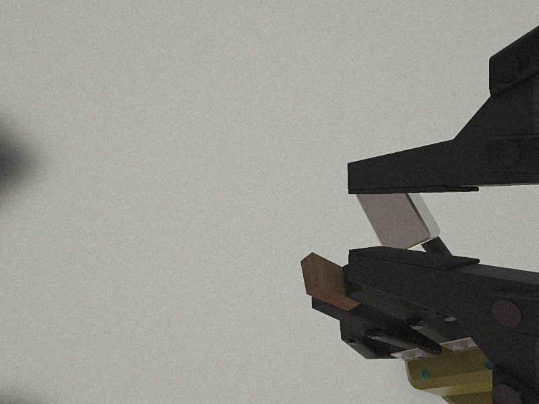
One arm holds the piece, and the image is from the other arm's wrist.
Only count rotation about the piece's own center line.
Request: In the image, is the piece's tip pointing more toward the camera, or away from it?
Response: Toward

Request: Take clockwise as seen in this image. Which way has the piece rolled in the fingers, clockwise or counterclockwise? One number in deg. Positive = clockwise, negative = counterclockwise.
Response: -11
